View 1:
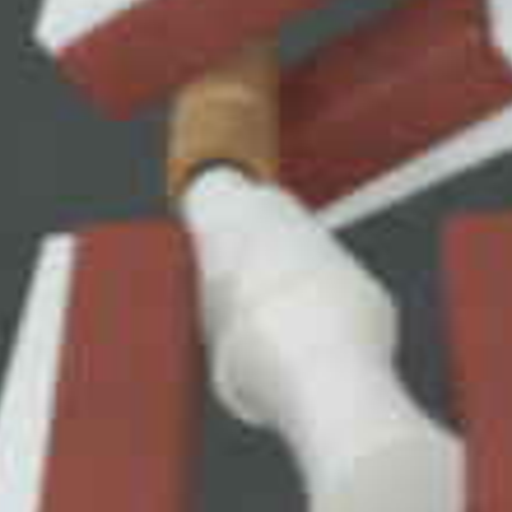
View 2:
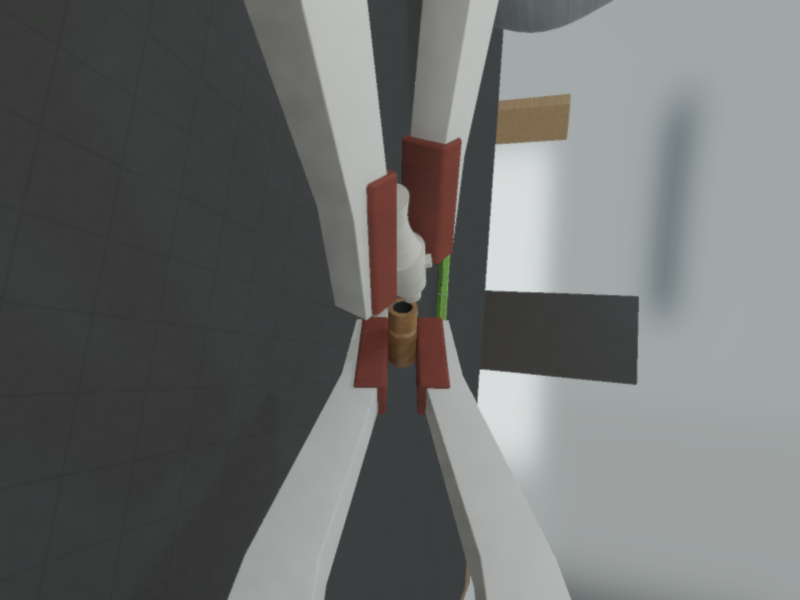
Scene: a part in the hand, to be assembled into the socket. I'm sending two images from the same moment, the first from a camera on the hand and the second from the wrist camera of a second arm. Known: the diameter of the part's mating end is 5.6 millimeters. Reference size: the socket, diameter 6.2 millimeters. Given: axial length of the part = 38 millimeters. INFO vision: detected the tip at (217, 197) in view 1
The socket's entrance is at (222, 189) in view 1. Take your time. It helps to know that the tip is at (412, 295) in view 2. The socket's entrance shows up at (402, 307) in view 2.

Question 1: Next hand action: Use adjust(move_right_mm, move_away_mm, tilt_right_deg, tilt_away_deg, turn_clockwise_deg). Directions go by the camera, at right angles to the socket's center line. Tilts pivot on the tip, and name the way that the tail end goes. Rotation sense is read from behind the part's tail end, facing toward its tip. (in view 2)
adjust(-2.9, 1.8, 12, 17, 0)
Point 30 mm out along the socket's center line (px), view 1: (213, 430)
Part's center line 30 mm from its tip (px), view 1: (355, 433)
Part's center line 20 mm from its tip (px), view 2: (398, 251)
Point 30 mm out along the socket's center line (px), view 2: (403, 220)
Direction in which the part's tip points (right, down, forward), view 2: [0.20, 0.58, 0.79]
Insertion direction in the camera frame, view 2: [0.00, 0.79, 0.61]
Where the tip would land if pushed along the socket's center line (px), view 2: (411, 310)
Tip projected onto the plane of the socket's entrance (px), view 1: (219, 156)
